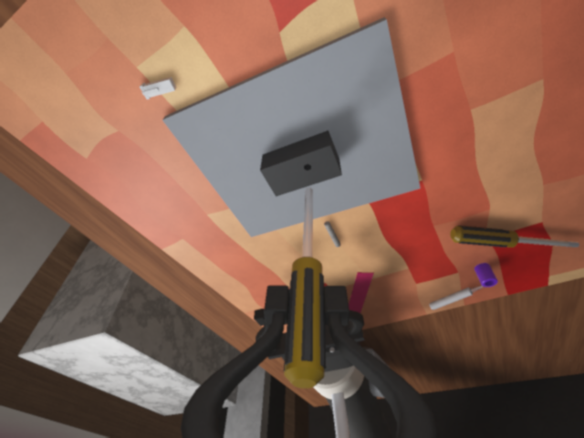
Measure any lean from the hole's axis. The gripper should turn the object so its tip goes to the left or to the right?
So the tip goes to the left.

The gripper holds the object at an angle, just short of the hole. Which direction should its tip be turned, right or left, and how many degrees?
Left, 1.9 degrees

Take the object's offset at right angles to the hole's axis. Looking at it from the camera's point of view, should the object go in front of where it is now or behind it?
front

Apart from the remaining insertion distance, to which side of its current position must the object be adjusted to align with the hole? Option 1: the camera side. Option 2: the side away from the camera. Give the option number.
1

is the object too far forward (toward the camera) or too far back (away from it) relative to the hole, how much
too far back, 1.6 mm

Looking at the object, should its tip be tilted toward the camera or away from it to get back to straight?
toward
